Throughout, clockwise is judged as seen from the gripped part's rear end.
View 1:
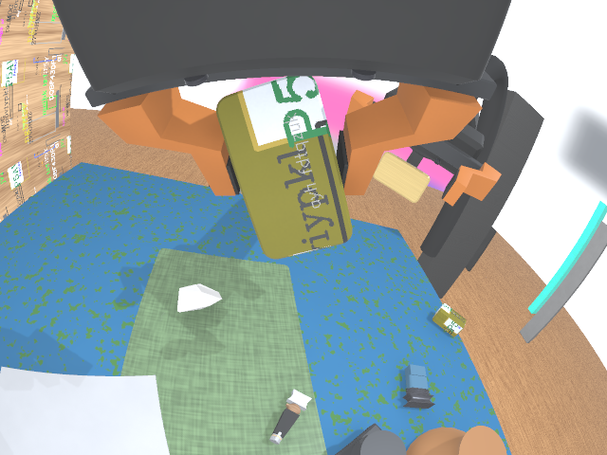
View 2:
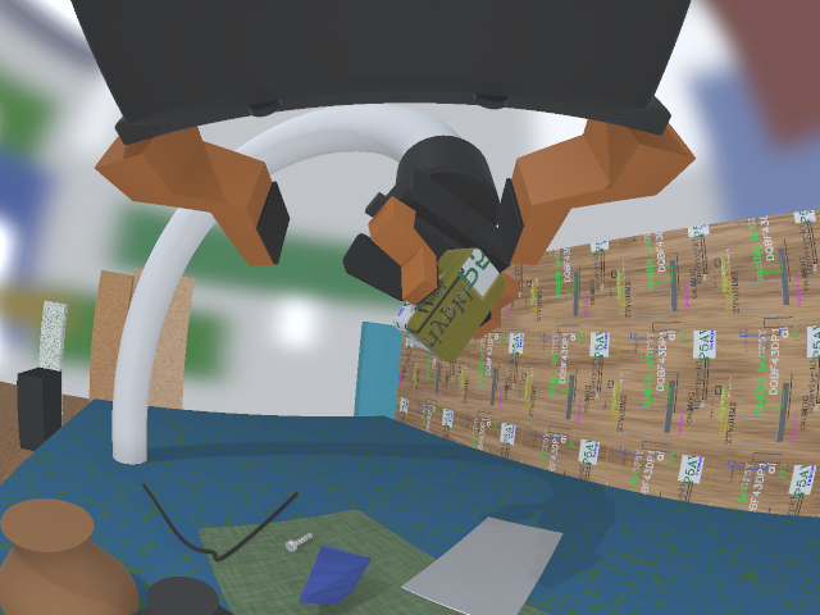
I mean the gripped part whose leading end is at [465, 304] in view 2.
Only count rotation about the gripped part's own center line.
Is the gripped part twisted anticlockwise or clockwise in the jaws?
Anticlockwise
